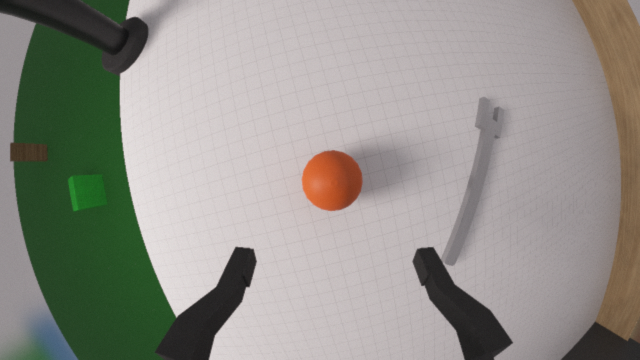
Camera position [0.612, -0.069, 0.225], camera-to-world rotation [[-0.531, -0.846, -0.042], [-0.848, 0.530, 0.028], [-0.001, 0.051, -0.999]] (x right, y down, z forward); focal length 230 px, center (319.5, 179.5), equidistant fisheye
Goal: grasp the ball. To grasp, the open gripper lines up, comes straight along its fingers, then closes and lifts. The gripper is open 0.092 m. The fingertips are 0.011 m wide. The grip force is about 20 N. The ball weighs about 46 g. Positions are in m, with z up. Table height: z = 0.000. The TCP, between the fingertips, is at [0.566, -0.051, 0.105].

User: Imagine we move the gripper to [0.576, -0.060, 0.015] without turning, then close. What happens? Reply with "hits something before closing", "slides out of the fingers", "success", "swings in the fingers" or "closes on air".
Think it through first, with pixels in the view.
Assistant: Open fingertips: [282, 206] and [380, 207]
Their height above the table: 0.015 m
Way in: clear.
The fingers overlap it by 0.014 m from their tips.
They meet a corner or a slope.
That's too steep for friction to hold.
Answer: slides out of the fingers

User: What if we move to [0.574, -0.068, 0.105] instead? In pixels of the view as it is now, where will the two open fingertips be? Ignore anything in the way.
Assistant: [271, 228] and [431, 227]

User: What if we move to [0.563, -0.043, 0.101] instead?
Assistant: [249, 262] and [402, 263]

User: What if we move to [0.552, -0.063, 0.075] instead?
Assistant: [292, 247] and [420, 245]

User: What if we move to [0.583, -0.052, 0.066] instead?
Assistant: [257, 215] and [384, 217]
